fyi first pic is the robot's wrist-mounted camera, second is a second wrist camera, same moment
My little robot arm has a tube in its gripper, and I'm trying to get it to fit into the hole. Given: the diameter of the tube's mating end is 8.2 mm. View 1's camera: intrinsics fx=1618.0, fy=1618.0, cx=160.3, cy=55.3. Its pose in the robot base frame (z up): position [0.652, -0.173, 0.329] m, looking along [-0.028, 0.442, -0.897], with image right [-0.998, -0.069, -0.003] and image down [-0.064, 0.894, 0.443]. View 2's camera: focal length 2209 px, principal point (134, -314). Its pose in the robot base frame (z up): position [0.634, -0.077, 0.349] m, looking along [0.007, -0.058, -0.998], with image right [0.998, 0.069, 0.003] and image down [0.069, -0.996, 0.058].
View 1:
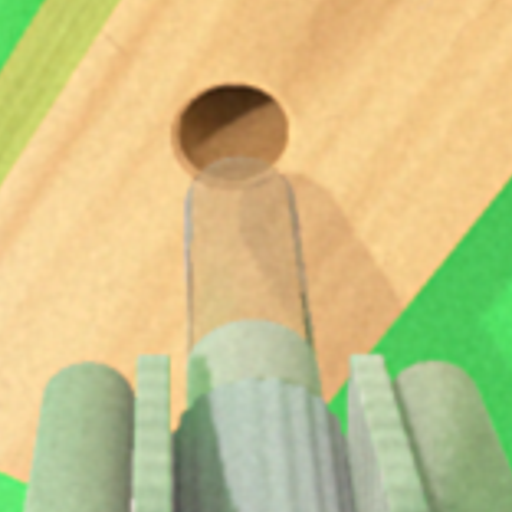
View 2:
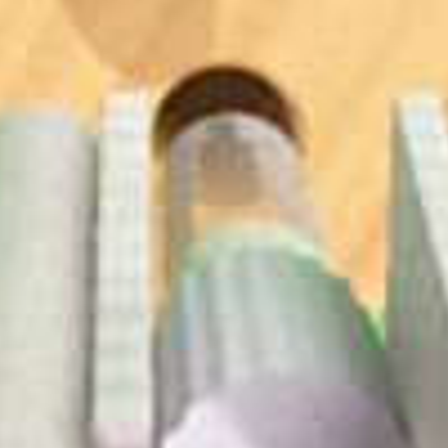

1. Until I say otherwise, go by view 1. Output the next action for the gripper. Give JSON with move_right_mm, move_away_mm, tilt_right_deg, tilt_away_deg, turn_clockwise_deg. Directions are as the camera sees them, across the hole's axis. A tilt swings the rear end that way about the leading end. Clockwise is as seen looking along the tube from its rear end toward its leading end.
{"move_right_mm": -0.1, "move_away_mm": -0.1, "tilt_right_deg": 0, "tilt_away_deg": 0, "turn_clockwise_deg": 0}
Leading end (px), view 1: (239, 200)
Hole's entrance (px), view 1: (233, 136)
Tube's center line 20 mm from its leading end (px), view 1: (251, 368)
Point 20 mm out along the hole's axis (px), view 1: (245, 280)
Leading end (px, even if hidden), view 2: (230, 182)
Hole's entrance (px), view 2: (224, 139)
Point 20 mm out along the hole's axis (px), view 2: (241, 242)
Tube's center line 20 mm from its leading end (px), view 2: (251, 302)
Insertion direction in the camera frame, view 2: [0.00, -0.06, 1.00]
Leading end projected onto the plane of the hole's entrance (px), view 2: (223, 138)
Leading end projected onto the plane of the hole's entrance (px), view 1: (234, 137)
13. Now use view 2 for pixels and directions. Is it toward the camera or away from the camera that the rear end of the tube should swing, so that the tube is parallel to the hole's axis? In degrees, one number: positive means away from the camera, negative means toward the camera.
0
